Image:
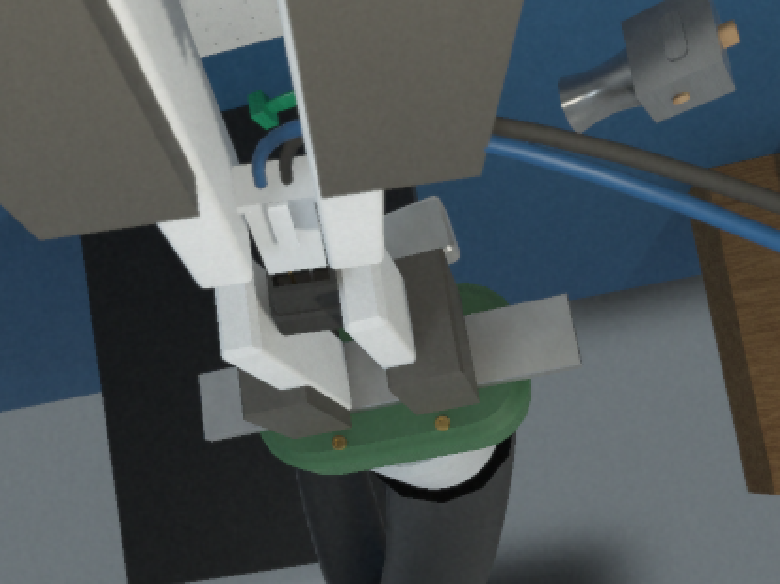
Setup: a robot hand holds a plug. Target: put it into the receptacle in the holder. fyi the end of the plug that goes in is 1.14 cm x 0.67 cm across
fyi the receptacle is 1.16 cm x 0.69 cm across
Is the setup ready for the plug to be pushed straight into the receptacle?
Yes. It's lined up and straight, so slide it straight in.

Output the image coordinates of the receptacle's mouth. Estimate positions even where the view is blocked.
x=299, y=267

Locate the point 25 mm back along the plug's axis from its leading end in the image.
x=276, y=189

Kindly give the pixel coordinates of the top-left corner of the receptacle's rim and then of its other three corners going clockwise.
x=269, y=256, x=325, y=247, x=330, y=279, x=273, y=287

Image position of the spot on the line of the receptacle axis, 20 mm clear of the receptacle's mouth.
x=286, y=221

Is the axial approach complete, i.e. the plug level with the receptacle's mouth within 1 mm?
No

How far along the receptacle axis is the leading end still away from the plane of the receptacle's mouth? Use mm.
6.1 mm

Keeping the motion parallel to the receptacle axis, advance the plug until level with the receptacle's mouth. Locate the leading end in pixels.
x=299, y=267
